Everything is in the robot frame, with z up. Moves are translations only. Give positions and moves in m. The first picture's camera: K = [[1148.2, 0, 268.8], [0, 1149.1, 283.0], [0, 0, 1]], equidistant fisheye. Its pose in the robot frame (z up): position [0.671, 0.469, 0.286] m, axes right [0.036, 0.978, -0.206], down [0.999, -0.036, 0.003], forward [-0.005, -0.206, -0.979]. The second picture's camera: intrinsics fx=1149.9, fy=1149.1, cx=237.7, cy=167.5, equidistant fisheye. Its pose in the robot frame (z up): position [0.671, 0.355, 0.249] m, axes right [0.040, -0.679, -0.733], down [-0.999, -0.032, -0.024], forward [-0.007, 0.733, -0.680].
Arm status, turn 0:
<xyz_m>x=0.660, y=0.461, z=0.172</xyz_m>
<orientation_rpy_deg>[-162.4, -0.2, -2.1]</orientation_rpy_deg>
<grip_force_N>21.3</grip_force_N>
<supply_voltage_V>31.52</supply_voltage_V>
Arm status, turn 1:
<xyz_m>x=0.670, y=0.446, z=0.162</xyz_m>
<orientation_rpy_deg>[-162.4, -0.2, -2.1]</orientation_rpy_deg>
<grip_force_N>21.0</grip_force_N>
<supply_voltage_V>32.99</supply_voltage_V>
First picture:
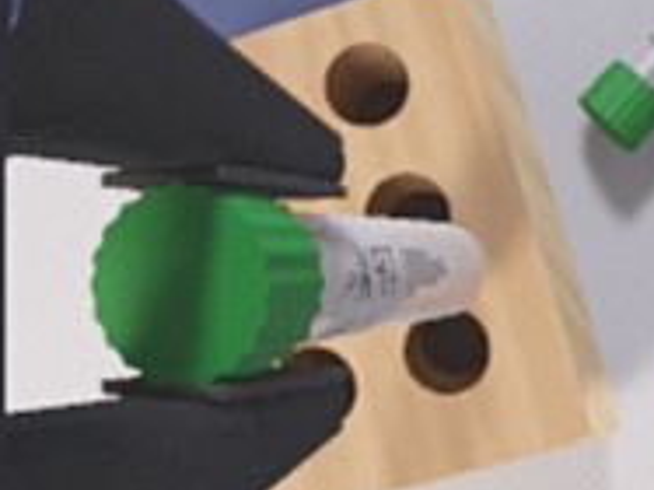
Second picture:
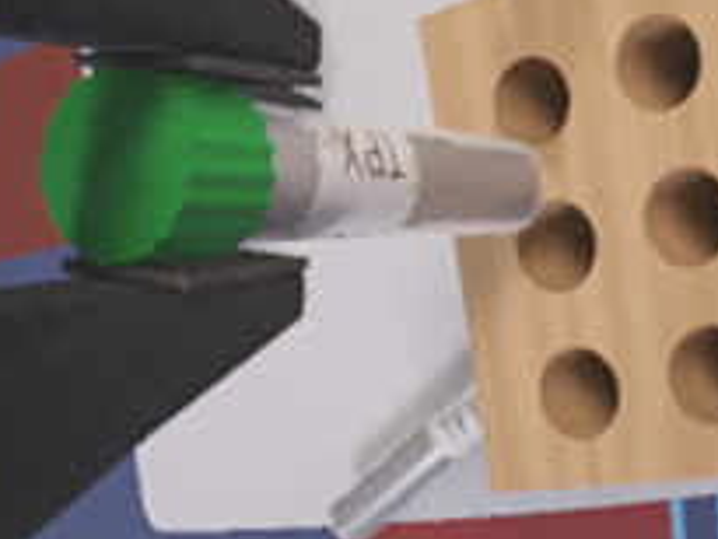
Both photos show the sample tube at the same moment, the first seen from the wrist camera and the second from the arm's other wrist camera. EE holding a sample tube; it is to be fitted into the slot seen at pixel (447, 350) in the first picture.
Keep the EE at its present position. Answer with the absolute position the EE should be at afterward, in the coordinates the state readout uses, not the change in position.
x=0.670, y=0.446, z=0.162
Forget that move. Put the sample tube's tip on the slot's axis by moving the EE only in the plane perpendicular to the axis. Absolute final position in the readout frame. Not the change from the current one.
x=0.684, y=0.446, z=0.162
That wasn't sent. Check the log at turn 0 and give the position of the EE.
x=0.660, y=0.461, z=0.172
